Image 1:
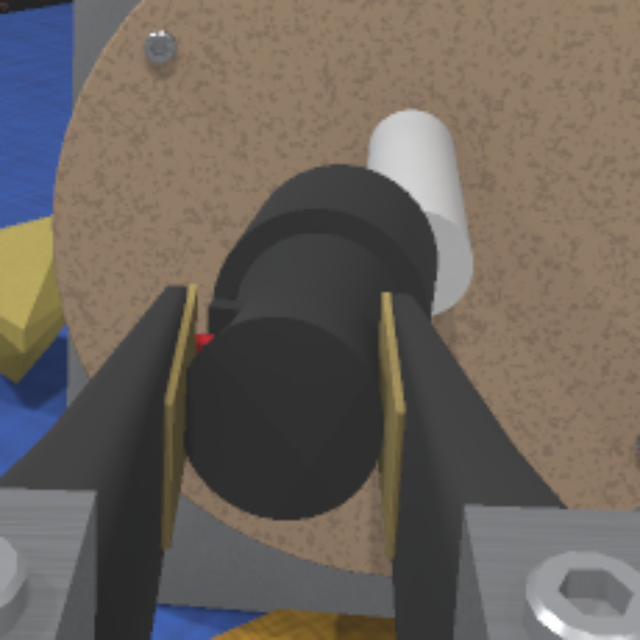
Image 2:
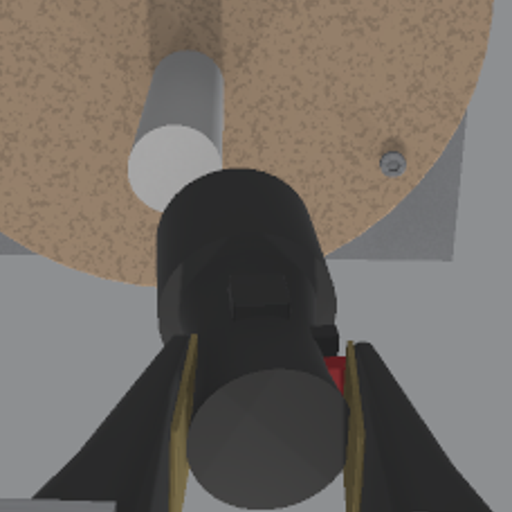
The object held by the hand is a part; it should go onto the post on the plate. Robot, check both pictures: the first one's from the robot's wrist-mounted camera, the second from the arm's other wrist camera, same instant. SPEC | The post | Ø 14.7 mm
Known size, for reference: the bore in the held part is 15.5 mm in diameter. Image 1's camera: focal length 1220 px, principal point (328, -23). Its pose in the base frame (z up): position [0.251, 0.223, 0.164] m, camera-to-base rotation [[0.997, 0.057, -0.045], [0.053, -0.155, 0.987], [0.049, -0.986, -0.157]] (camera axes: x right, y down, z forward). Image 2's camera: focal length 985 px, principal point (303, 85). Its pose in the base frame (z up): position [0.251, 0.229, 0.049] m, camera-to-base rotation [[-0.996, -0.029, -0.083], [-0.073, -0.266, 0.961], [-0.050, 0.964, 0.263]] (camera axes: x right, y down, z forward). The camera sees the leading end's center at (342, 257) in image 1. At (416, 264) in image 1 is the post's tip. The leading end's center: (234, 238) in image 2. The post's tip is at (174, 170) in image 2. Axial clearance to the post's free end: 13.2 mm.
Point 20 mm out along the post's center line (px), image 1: (420, 331)
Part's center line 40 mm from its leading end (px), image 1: (287, 398)
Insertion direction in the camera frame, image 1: [0.05, -0.15, 0.99]
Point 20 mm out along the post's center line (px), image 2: (167, 221)
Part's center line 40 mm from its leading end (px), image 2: (267, 416)
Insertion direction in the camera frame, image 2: [-0.07, -0.27, 0.96]
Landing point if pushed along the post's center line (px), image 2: (234, 204)
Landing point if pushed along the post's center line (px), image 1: (346, 219)
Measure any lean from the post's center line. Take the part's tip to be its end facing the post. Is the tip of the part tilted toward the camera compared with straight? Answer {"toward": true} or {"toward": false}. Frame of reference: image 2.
{"toward": true}
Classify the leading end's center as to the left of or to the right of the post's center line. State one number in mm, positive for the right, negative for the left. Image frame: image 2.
10
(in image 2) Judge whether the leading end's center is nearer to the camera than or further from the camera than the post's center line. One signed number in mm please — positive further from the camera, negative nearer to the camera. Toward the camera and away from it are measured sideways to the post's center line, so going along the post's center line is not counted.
5
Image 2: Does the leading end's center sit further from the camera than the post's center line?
Yes
